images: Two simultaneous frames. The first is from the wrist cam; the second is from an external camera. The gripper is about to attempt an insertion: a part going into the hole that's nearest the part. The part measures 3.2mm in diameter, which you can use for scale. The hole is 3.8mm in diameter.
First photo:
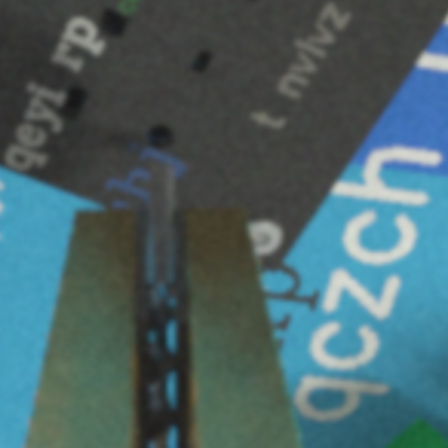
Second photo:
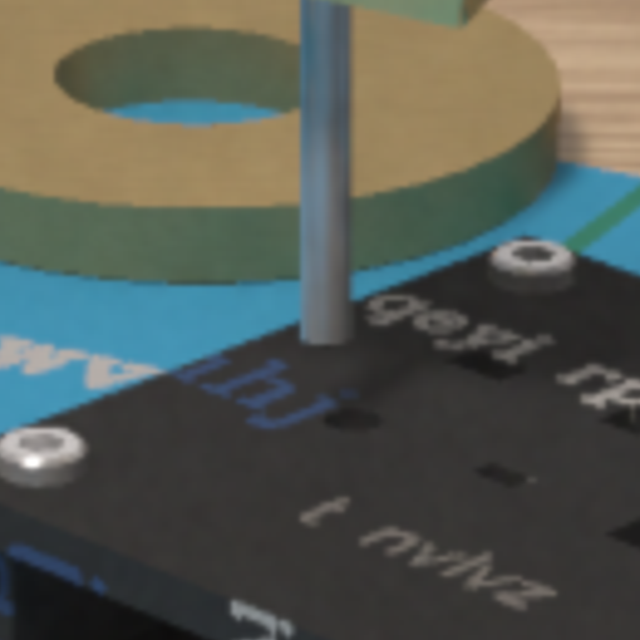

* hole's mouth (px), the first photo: (159, 137)
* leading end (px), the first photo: (160, 169)
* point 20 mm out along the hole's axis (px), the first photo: (160, 223)
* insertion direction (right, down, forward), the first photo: [-0.01, -0.57, 0.82]
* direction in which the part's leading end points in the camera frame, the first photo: [-0.01, -0.59, 0.81]
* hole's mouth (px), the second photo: (353, 417)
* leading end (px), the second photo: (325, 340)
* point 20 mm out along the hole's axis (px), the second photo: (359, 118)
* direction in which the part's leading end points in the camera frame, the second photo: [0.00, 0.94, 0.34]
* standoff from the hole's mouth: 5 mm
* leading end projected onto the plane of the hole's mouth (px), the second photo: (324, 414)
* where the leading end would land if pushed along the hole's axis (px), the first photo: (160, 149)
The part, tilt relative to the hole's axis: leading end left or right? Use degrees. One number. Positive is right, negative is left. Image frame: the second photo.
1
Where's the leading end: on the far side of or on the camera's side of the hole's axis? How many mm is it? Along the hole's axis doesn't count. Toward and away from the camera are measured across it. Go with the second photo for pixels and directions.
0 mm
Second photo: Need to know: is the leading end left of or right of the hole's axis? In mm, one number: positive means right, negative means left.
-2
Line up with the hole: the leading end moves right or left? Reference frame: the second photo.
right
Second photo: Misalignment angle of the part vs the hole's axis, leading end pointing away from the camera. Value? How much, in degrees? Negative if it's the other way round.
-1
